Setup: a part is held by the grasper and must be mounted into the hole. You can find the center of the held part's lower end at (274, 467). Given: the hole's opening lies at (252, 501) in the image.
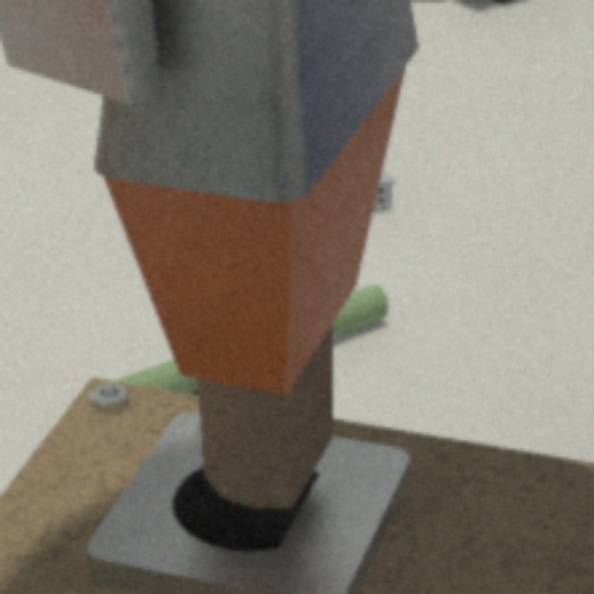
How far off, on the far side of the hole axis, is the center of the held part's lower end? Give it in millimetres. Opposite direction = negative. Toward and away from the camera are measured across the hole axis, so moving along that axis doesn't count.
0.9
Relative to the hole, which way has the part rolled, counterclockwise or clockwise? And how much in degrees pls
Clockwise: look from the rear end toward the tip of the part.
1 degree clockwise
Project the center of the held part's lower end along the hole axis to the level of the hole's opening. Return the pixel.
(275, 496)
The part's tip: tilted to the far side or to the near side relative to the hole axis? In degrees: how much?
0 degrees
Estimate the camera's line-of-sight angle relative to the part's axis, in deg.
55
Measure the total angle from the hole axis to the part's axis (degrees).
0
